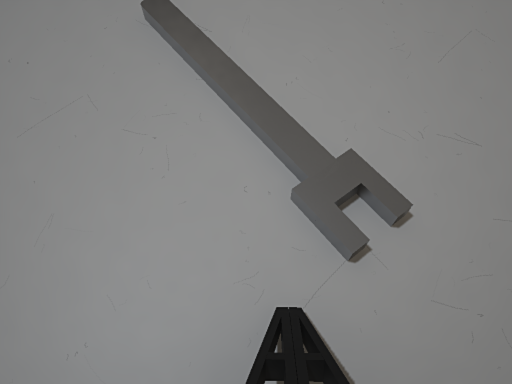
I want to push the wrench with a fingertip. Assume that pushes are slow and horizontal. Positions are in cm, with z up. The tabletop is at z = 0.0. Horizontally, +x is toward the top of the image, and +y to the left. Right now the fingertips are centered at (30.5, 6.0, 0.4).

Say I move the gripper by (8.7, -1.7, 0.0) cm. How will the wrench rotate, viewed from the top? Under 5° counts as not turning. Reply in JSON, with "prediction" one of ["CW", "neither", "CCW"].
{"prediction": "CCW"}

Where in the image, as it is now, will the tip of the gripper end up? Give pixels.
(316, 126)

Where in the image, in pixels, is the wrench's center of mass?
(254, 106)
